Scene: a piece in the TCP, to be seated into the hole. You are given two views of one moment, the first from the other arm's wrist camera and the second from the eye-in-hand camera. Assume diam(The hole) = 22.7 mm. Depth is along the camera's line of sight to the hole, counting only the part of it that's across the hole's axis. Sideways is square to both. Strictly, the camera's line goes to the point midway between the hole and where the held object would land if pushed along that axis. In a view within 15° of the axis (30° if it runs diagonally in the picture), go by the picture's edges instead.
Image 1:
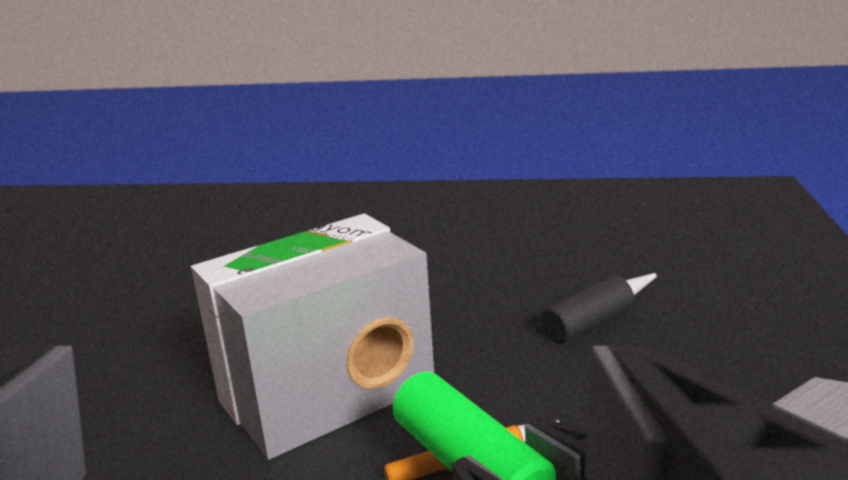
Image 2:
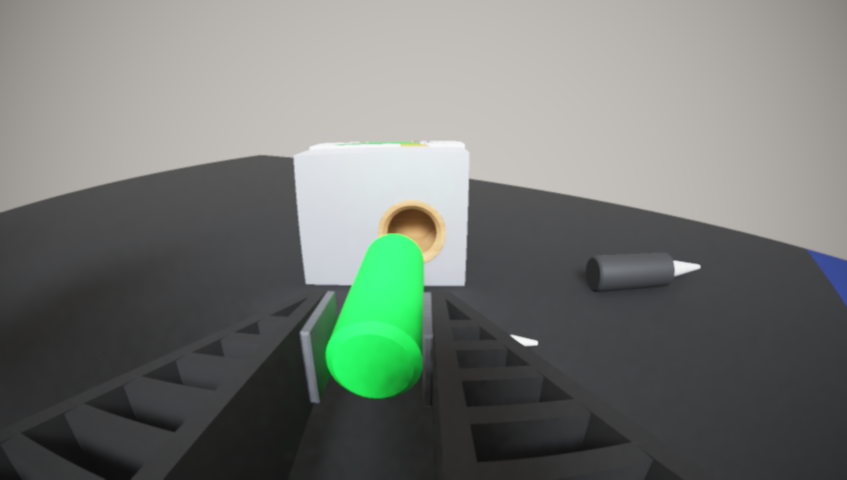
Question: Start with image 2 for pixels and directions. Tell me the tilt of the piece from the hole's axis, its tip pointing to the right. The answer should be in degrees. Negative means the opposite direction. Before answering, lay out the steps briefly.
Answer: Tip at (394, 260)
50 mm back along its center line: (379, 333)
If it were straight, that would be at (380, 334)
The difference has a component of 1.2 px to the left
At about 3.98 px/mm, that's 1.2 / 3.98 = 0.3 mm
Its rear end leans asin(0.3 / 50) = 0° that way
So: 0
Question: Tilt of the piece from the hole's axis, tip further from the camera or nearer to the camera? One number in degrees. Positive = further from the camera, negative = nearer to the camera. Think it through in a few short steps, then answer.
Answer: If it were straight, the piece would be seen about 22° from end-on
It's seen about 22° from end-on
Its rear end leans 22 - 22 = 0°
So: 0
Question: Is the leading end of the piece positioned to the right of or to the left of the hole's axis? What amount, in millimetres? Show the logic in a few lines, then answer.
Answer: Tip at (394, 260), hole at (411, 234)
Gap along the axis ≈ 32.5 mm
Pushed straight in, it lands at (399, 233)
Its miss has a component of 12.1 px to the left
Scale that way ≈ 2.21 px/mm
Offset = 12.1 / 2.21 = 5.5 mm
So: left, 5.5 mm
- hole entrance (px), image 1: (382, 354)
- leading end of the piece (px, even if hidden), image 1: (415, 396)
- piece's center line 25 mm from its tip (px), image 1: (455, 430)
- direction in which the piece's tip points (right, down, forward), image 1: [-0.56, -0.30, 0.77]
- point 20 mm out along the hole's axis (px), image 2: (410, 249)
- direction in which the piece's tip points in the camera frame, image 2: [0.00, -0.32, 0.95]
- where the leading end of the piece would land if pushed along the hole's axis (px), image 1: (370, 358)
